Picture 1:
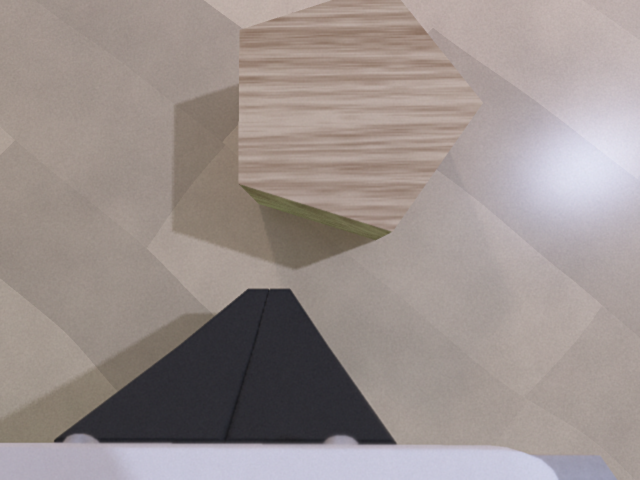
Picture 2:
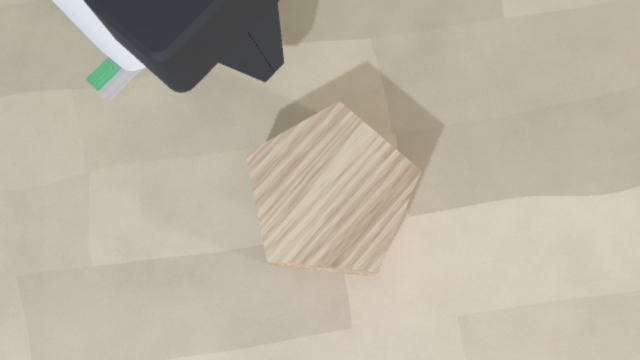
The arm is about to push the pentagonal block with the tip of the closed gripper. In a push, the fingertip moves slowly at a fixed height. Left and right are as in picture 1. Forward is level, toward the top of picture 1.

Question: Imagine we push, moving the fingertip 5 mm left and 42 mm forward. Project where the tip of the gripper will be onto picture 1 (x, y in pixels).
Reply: (253, 150)

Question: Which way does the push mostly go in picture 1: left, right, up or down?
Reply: up

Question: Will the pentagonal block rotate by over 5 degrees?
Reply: Yes.
